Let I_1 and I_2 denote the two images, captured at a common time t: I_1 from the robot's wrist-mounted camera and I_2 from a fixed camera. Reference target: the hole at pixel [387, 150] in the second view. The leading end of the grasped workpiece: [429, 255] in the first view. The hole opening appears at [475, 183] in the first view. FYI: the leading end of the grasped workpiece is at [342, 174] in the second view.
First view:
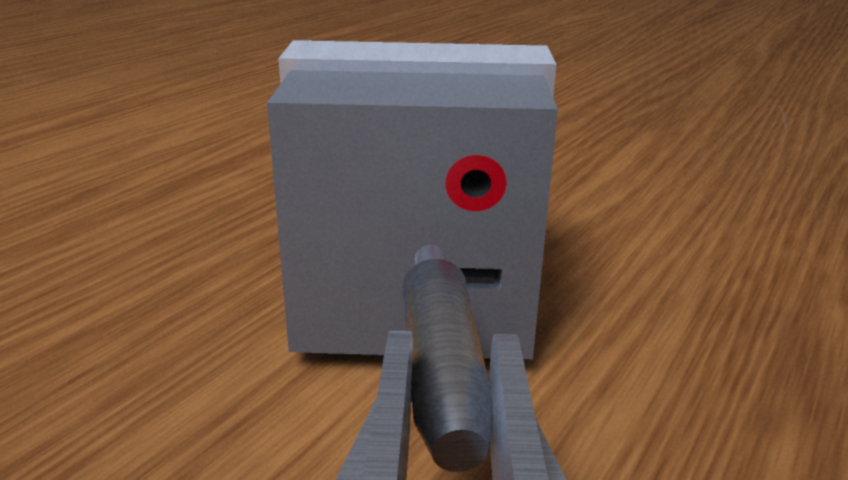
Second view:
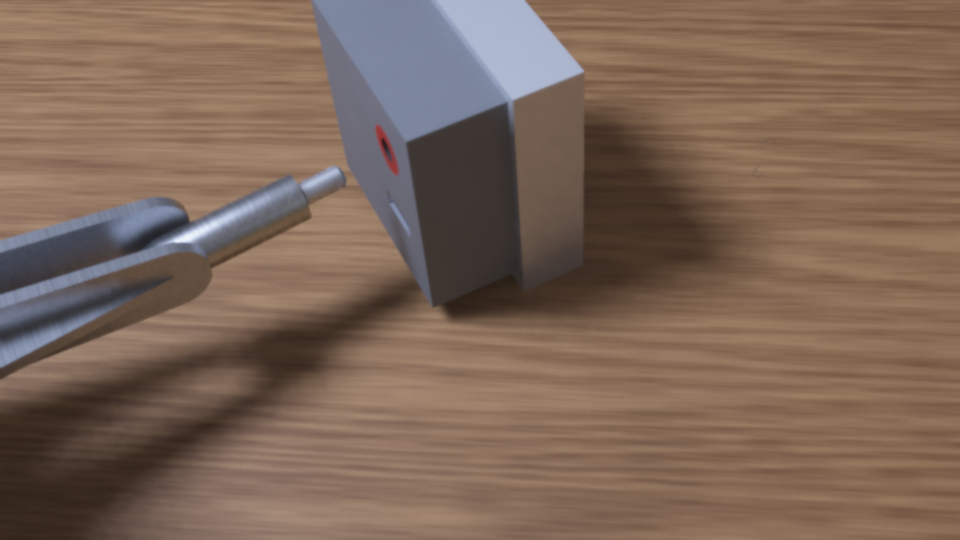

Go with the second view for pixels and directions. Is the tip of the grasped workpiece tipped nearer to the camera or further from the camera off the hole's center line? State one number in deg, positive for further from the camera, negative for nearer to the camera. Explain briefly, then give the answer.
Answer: If it were straight, the grasped workpiece would be seen about 81° from end-on
It's seen about 78° from end-on
Its rear end leans 81 - 78 = 3° nearer to the camera, so its tip points further from the camera
Answer: 3

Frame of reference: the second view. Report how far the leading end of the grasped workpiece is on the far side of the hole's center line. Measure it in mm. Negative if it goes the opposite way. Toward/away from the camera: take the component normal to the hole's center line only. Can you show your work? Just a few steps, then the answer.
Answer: The second view: tip at [342, 174], hole at [387, 150]
The first view: tip at [429, 255], hole at [475, 183]
Let g be the gap along the axis, d the offset away from the second view's camera, and s the offset downward in the second view
s ≈ 1.4 mm
In the second view it looks 11.4 mm out along the axis: 0.98 g + 0.2 d = 11.4
In the first view it looks -9.7 mm across the axis (right is positive): -0.77 d + 0.64 s = -9.7
Solving: g = 8.8 mm, d = 13.8 mm
Answer: 13.8

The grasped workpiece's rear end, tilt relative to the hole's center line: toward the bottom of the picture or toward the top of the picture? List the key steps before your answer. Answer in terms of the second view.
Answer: Tip at [342, 174]
30 mm back along its center line: [222, 234]
If it were straight, that would be at [216, 224]
The difference has a component of 11.1 px toward the bottom of the picture
At about 4.59 px/mm, that's 11.1 / 4.59 = 2.4 mm
Its rear end leans asin(2.4 / 30) = 5° that way, so its tip points toward the top of the picture
Answer: Down

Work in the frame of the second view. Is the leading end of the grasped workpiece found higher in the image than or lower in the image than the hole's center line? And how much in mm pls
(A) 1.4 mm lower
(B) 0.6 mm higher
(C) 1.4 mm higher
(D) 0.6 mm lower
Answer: A

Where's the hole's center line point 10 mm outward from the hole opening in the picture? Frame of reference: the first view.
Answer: [477, 205]

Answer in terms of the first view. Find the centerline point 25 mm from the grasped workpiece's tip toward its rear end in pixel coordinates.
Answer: [441, 333]

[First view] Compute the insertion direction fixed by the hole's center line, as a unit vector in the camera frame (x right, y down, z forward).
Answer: [0.03, -0.47, 0.88]

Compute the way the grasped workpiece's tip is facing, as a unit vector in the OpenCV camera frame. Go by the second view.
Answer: [0.84, -0.46, 0.28]

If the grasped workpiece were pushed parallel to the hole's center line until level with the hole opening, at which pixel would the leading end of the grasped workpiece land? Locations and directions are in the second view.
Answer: [378, 160]

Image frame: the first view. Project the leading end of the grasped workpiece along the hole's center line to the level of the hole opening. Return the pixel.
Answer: [430, 233]
